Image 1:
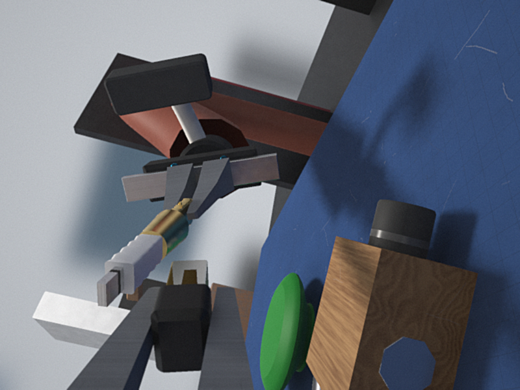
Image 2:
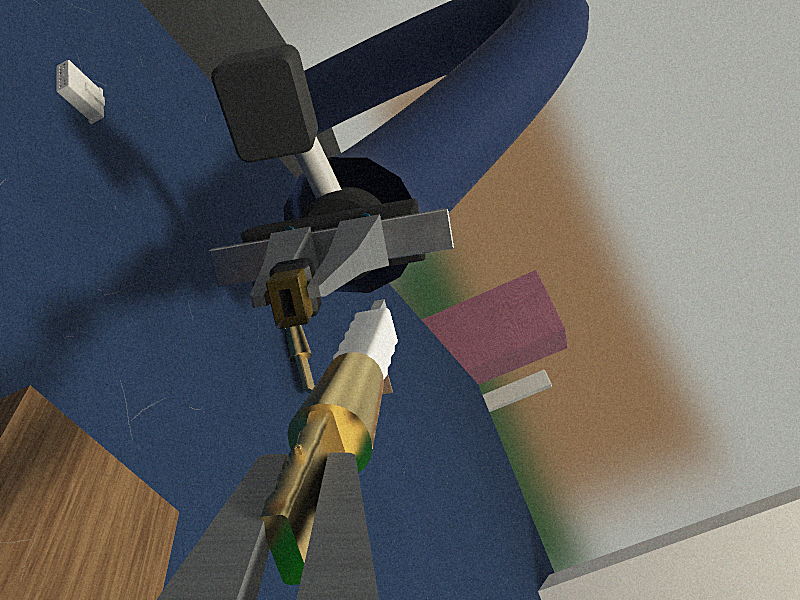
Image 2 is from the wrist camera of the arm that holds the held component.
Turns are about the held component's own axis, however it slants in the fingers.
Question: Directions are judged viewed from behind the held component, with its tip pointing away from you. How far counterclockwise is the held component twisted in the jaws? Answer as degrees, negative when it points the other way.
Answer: 12
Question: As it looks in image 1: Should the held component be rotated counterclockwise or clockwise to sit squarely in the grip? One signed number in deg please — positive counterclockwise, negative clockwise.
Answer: 12
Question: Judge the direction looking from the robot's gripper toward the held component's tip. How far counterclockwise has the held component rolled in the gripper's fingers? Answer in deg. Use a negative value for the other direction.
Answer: 12
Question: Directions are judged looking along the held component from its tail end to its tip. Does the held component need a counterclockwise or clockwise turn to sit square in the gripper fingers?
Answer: clockwise
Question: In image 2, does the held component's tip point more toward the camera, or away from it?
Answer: away
